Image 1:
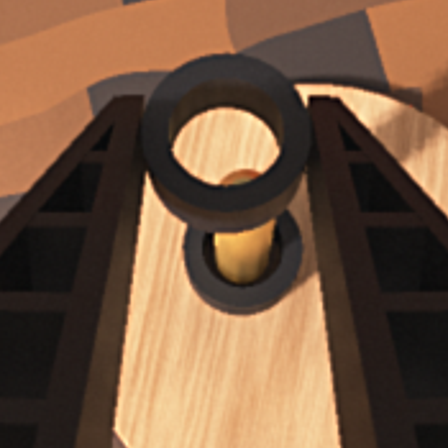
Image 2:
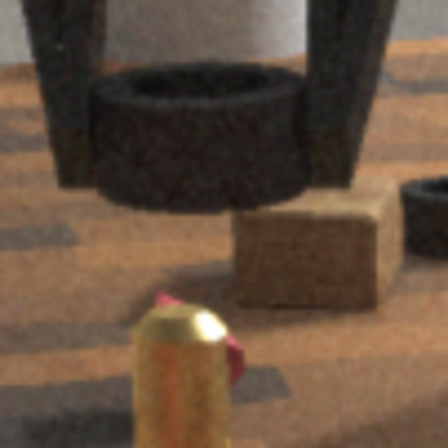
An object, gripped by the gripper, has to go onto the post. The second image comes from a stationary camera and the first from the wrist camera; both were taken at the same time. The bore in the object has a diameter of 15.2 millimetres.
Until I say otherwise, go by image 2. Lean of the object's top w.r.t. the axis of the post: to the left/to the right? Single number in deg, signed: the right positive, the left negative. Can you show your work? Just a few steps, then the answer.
Bottom at [203, 188]
10 mm back along its center line: [199, 94]
If it were straight, that would be at [200, 93]
The difference has a component of 1.0 px to the left
At about 9.56 px/mm, that's 1.0 / 9.56 = 0.1 mm
Its top leans asin(0.1 / 10) = 1° that way, so its bottom points to the right
Final answer: -1

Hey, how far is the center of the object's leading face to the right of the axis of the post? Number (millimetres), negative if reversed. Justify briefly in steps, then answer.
Bottom at [203, 188], post at [178, 311]
Gap along the axis ≈ 13.6 mm
Pushed straight on, it lands at [207, 316]
Its miss has a component of 28.6 px to the right
Scale that way ≈ 9.47 px/mm
Offset = 28.6 / 9.47 = 3.0 mm
Final answer: 3.0

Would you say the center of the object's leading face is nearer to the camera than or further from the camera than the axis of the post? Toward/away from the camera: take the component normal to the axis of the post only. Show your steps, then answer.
Image 2: bottom at [203, 188], post at [178, 311]
Image 1: bottom at [225, 158], post at [246, 196]
Let g be the gap along the axis, d the offset away from image 2's camera, and s the offset to the right in image 2
s ≈ 3.0 mm
In image 2 it looks 12.7 mm out along the axis: 0.97 g + 0.24 d = 12.7
In image 1 it looks 5.2 mm out along the axis: 0.26 g - 0.96 d - 0.13 s = 5.2
Solving: g = 13.6 mm, d = -2.1 mm
Final answer: nearer

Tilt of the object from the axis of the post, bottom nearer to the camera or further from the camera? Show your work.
If it were straight, the object would be seen about 78° from end-on
It's seen about 76° from end-on
Its top leans 78 - 76 = 2° nearer to the camera, so its bottom points further from the camera
Final answer: further
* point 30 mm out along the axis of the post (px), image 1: [250, 134]
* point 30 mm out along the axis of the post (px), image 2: [169, 29]
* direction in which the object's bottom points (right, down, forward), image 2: [0.05, 0.99, 0.10]
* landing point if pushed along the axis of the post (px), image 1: [225, 184]

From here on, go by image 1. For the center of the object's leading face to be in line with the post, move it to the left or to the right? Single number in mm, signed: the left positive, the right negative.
-3.2

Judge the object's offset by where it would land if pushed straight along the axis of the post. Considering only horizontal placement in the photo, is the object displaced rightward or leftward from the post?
It's displaced leftward.

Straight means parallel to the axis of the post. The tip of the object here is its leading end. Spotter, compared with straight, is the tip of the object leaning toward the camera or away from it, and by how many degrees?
Toward the camera, 2°

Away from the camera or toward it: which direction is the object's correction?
Toward the camera.

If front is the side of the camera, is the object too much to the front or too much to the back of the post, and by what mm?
Too much to the back, 1.8 mm.
